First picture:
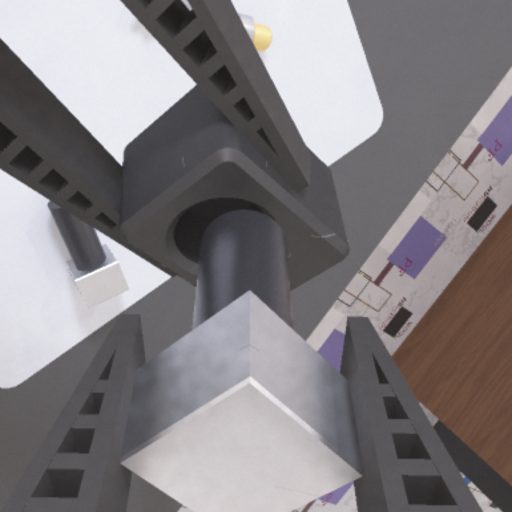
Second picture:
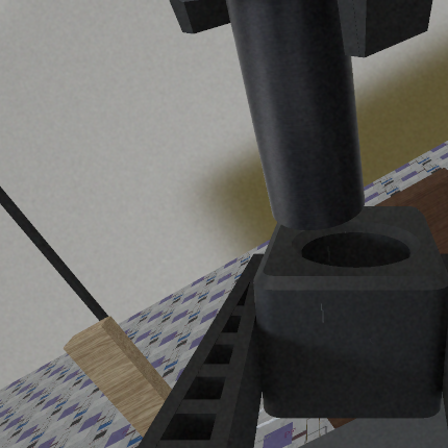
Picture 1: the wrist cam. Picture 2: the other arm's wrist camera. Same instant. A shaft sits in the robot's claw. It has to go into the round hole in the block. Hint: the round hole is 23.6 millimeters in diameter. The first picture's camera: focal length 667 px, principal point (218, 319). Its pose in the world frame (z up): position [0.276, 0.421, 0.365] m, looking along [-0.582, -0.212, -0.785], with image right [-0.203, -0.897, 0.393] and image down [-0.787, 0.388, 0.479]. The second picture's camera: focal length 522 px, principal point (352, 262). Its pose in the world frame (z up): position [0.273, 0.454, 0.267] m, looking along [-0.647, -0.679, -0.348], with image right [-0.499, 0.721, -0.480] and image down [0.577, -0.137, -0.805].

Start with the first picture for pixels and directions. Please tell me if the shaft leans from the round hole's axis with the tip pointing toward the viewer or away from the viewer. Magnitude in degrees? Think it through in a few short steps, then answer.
If it were straight, the shaft would be seen about 47° from end-on
It's seen about 33° from end-on
Its back end leans 47 - 33 = 14° toward the viewer, so its tip points away from the viewer
So: 14° away
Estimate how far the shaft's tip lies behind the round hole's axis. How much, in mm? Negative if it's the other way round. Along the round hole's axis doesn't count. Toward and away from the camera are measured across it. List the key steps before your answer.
The first picture: tip at (243, 247), round hole at (223, 240)
The second picture: tip at (318, 204), round hole at (355, 242)
Let g be the gap along the axis, d the offset away from the first picture's camera, and s the offset to the right in the first picture
s ≈ 4.6 mm
In the first picture it looks 1.8 mm out along the axis: 0.72 g + 0.7 d - 0.01 s = 1.8
In the second picture it looks 7.6 mm out along the axis: 0.94 g + 0.28 d + 0.22 s = 7.6
Solving: g = 9.0 mm, d = -6.6 mm
So: -6.6
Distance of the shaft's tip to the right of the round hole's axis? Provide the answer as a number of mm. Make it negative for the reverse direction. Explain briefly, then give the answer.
Tip at (243, 247), round hole at (223, 240)
Gap along the axis ≈ 9.0 mm
Pushed straight in, it lands at (240, 219)
Its miss has a component of 19.5 px to the right
Scale that way ≈ 4.26 px/mm
Offset = 19.5 / 4.26 = 4.6 mm
So: 4.6
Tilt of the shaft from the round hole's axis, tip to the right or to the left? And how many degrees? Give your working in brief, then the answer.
Tip at (243, 247)
50 mm back along its center line: (241, 412)
If it were straight, that would be at (264, 451)
The difference has a component of 19.2 px to the left
At about 5.87 px/mm, that's 19.2 / 5.87 = 3.3 mm
Its back end leans asin(3.3 / 50) = 4° that way, so its tip points to the right
So: 4° right
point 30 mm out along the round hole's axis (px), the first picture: (230, 342)
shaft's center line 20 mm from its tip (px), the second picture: (303, 109)
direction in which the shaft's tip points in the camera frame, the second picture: [0.10, 0.80, 0.59]
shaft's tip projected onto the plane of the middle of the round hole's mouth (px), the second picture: (319, 246)
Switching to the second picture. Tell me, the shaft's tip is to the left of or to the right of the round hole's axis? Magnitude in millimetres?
7.8 mm left
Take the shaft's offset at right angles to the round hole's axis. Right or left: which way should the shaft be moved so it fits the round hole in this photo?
right
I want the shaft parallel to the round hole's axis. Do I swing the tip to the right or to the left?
left
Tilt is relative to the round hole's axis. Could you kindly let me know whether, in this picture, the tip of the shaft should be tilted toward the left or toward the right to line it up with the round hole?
The tip should be tilted toward the left.
